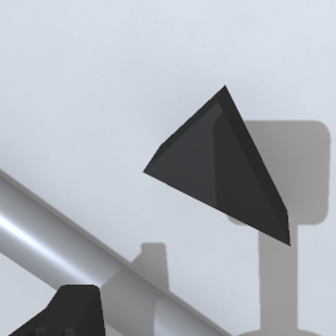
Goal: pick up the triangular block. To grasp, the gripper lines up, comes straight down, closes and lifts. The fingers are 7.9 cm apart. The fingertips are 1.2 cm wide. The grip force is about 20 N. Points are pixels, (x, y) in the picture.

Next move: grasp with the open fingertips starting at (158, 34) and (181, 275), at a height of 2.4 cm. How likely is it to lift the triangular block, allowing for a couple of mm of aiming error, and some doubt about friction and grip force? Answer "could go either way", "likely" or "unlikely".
could go either way
